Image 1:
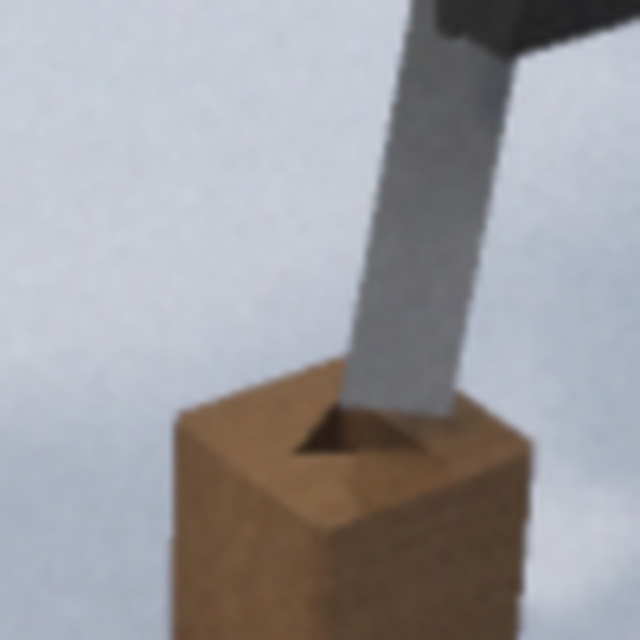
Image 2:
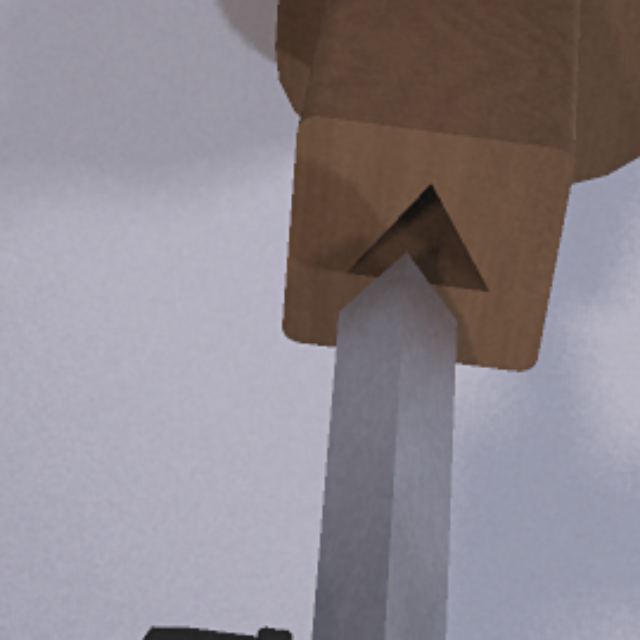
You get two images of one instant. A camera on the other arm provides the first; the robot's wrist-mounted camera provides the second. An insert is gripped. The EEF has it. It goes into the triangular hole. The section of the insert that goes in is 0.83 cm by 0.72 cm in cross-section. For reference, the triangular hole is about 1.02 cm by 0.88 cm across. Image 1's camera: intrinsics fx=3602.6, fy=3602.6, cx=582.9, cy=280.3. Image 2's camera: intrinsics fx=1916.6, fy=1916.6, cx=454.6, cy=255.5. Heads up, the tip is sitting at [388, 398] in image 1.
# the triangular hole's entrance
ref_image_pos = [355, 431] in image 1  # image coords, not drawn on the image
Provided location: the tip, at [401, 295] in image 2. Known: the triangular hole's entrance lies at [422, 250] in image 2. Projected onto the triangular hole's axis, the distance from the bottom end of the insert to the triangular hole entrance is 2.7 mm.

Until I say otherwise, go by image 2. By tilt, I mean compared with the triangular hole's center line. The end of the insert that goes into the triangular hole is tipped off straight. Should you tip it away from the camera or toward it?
away
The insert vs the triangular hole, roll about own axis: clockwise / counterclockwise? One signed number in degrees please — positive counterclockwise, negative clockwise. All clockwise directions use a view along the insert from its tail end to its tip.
0
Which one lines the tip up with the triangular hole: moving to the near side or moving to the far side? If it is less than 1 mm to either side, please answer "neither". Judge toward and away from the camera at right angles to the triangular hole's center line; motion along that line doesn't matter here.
Near side
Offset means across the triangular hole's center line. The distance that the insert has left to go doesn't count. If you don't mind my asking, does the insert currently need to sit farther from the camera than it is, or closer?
closer
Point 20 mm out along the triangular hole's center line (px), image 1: [369, 186]
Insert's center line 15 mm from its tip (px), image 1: [424, 203]
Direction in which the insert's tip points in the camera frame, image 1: [-0.19, 0.93, 0.31]
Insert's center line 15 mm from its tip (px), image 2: [390, 480]
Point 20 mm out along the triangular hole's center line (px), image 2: [395, 454]
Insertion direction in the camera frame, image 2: [0.07, -0.63, 0.78]
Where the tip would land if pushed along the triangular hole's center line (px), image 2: [404, 271]
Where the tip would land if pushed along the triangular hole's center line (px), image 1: [387, 429]
